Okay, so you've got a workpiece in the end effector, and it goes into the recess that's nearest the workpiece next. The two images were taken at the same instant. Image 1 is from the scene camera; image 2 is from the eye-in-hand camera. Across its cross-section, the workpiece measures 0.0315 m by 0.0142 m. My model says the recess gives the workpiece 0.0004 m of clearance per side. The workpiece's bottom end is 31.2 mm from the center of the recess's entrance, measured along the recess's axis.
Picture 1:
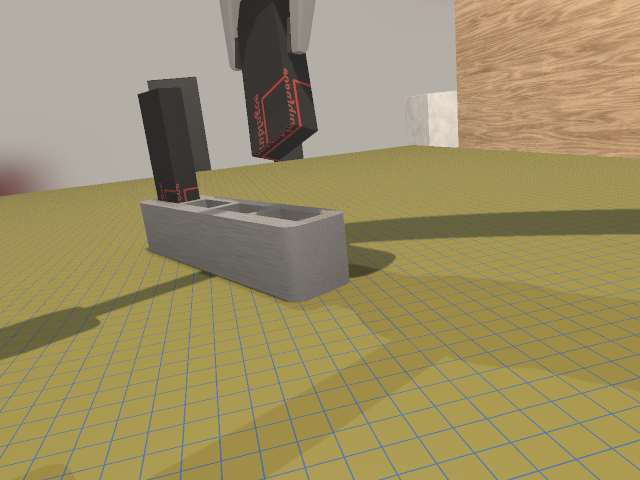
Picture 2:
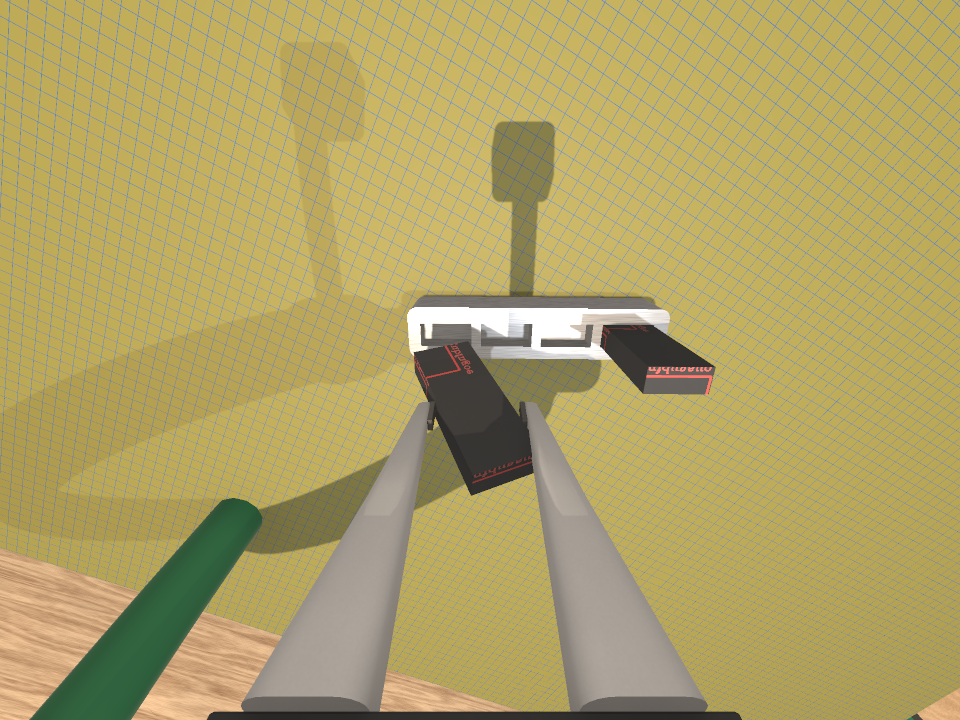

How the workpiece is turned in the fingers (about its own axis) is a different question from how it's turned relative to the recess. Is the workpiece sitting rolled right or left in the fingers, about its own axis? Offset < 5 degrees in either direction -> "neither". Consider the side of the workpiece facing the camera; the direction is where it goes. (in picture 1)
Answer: neither

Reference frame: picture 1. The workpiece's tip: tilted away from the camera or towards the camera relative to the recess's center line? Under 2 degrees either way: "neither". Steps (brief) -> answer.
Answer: If it were straight, the workpiece would be seen about 88° from end-on
It's seen about 117° from end-on
Its back end leans 117 - 88 = 29° away from the camera, so its tip points towards the camera
So: Towards

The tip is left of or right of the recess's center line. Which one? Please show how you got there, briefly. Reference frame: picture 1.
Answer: Tip at [283, 144], recess at [287, 214]
Gap along the axis ≈ 31.2 mm
Pushed straight in, it lands at [292, 213]
Its miss has a component of 4.6 px right
Scale that way ≈ 2.19 px/mm
Offset = 4.6 / 2.19 = 2.1 mm
So: Right

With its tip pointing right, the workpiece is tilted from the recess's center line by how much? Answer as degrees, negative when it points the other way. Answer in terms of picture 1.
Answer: 1

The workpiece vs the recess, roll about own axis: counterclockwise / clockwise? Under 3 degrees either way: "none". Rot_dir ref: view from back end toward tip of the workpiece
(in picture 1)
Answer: none
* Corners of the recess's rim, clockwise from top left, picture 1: [254, 214], [279, 208], [323, 213], [296, 221]
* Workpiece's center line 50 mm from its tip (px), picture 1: [270, 48]
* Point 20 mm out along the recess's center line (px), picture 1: [282, 170]
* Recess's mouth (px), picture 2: [446, 334]
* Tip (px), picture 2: [441, 356]
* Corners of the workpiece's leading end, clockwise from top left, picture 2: [413, 352], [468, 341], [467, 360], [414, 372]
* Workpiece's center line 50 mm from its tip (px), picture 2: [476, 419]
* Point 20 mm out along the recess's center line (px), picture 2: [443, 345]
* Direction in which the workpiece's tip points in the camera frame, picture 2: [-0.40, -0.59, 0.70]
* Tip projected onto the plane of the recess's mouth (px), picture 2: [446, 338]

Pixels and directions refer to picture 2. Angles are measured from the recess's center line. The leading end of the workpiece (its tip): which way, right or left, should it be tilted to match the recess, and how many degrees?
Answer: Right, 28°

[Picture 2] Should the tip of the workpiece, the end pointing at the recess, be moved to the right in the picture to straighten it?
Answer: Yes
